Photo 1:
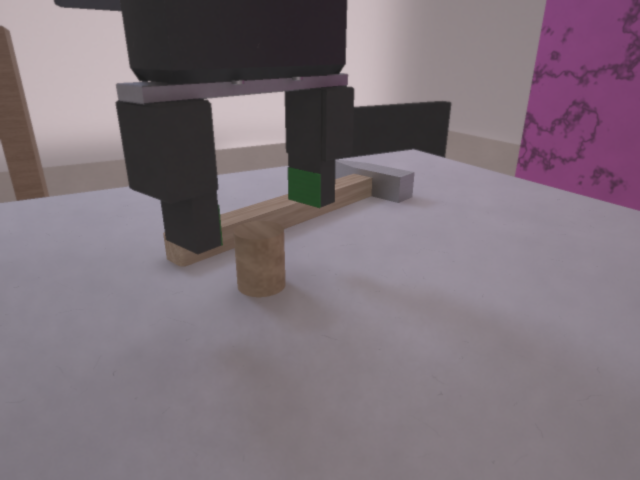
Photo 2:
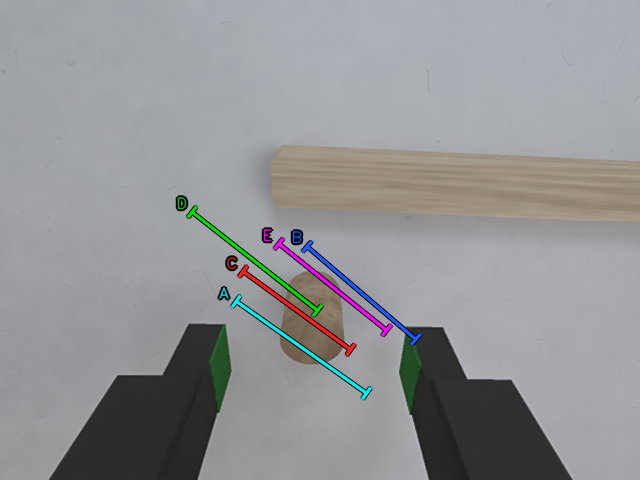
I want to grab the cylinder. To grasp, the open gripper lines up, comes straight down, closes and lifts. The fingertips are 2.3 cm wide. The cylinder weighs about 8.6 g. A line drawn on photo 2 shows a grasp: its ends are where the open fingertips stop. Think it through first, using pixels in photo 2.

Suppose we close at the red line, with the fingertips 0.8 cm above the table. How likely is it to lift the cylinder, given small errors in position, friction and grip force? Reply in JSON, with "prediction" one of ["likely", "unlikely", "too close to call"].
Open fingertips: [243, 271] and [350, 349]
Way in: clear.
The fingers overlap it by 2.3 cm from their tips.
Width at the pads: 2.3 cm
Once gripped, the pads press on it head-on.
Weight: about 8.6 g
Center of mass: [312, 314], 0.5 cm horizontally from the middle of where it's gripped
The pads can hold that.
Answer: {"prediction": "likely"}
